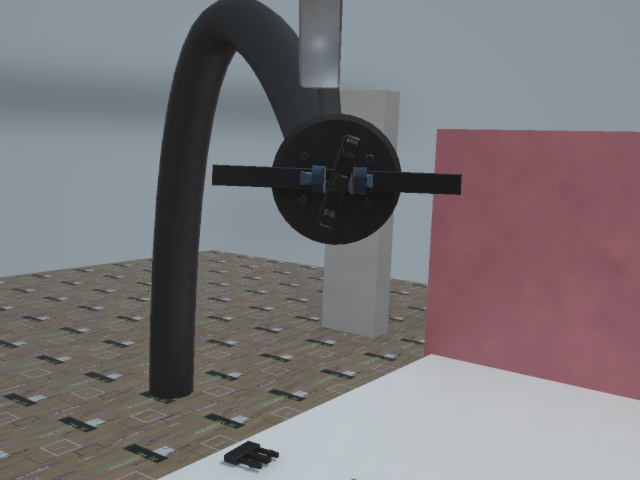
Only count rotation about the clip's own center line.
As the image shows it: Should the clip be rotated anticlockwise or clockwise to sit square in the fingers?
Anticlockwise

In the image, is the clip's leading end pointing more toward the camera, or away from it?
Toward
